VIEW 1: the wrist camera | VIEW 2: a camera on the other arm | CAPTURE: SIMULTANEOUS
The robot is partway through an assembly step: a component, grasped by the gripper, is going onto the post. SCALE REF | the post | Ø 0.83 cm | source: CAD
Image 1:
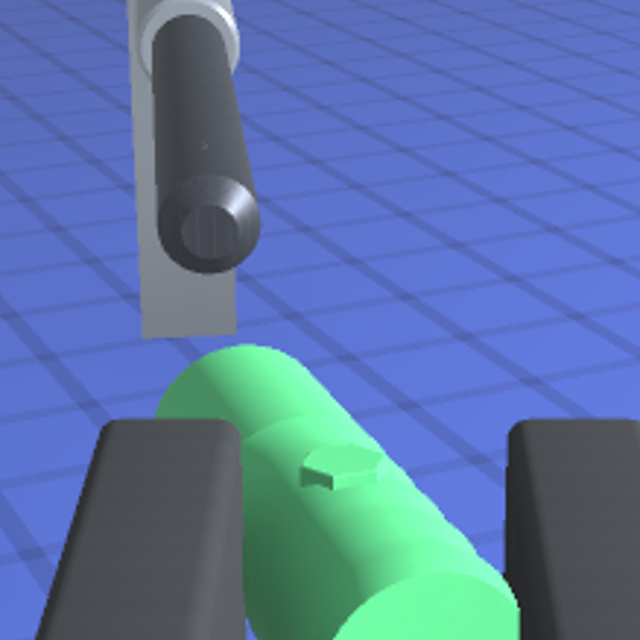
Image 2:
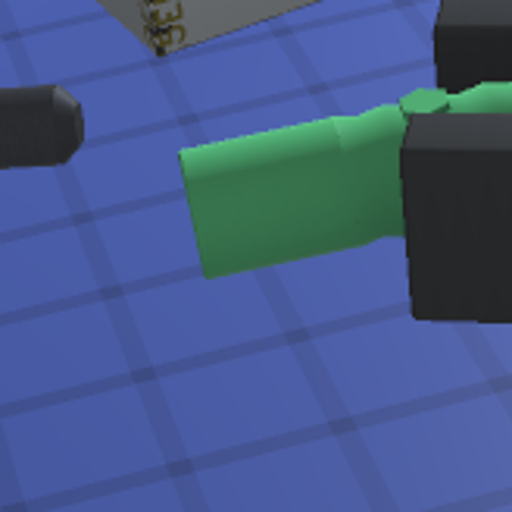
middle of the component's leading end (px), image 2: [190, 215]
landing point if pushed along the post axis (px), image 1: [233, 383]
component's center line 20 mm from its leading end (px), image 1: [316, 532]
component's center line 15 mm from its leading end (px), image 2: [329, 185]
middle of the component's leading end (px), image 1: [239, 430]
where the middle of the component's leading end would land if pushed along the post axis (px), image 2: [101, 221]

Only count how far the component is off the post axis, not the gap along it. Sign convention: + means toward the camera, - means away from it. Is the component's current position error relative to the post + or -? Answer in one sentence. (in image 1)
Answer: The error is -.

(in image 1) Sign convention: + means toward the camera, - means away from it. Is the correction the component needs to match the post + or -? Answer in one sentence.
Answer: The correction is +.

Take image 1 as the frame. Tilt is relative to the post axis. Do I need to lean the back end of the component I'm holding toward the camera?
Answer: No.

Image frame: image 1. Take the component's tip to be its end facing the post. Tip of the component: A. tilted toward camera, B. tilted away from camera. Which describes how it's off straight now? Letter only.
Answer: B
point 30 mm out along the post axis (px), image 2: [370, 103]
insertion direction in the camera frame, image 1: [-0.12, -0.33, 0.94]

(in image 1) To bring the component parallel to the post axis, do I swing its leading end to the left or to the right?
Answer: right
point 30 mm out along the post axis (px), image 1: [226, 374]
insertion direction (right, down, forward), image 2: [-0.99, 0.07, 0.15]
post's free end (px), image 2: [79, 123]
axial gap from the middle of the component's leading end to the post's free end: 9.7 mm
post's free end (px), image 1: [210, 232]

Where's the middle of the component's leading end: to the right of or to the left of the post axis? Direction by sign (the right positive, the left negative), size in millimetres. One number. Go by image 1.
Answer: 0.4

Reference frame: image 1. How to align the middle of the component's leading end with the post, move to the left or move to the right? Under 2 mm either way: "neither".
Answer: neither

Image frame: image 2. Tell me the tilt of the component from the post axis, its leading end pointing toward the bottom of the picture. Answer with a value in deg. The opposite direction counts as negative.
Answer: 8

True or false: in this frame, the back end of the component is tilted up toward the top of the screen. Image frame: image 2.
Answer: True
